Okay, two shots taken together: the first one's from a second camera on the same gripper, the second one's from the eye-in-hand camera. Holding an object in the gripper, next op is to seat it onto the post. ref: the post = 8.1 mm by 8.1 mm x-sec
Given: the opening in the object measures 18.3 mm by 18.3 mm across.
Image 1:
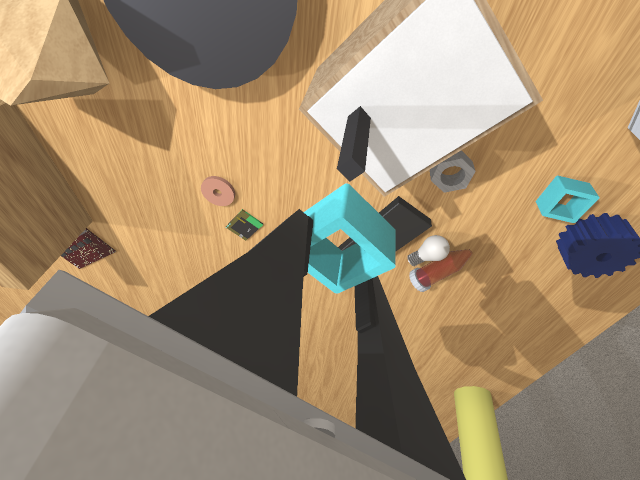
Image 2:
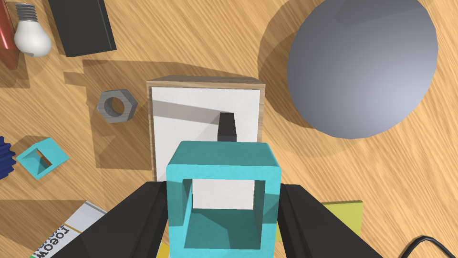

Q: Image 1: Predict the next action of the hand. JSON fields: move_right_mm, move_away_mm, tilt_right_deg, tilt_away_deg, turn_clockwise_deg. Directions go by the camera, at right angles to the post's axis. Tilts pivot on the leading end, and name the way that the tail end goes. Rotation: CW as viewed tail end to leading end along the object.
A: {"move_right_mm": -0.7, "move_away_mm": -0.6, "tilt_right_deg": 0, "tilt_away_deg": 0, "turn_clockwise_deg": 0}
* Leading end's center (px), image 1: (344, 224)
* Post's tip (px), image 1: (350, 170)
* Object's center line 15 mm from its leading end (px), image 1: (339, 257)
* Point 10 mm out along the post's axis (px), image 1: (348, 184)
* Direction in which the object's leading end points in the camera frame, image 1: [0.16, -0.69, 0.70]
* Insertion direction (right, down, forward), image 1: [0.16, -0.70, 0.70]
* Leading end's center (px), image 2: (223, 181)
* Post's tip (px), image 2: (226, 145)
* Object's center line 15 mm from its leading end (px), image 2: (223, 212)
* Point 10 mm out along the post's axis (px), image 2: (226, 153)
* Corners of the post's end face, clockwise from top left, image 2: (217, 135), (236, 136), (236, 154), (217, 153)
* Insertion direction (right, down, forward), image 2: [-0.01, -0.27, 0.96]
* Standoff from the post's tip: 32.2 mm
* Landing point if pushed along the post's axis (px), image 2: (224, 145)
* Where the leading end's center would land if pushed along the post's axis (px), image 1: (352, 171)
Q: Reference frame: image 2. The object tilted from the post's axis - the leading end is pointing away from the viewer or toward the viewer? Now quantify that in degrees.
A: 0 degrees
